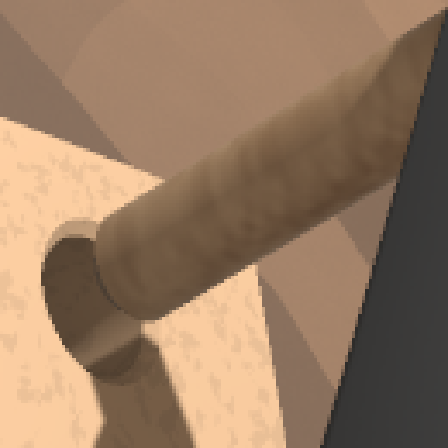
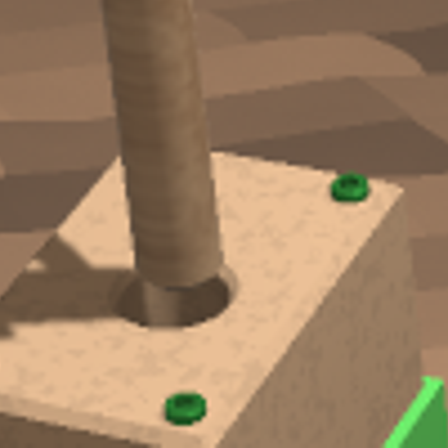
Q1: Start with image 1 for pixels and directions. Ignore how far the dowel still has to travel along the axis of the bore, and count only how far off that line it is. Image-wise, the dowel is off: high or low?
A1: High
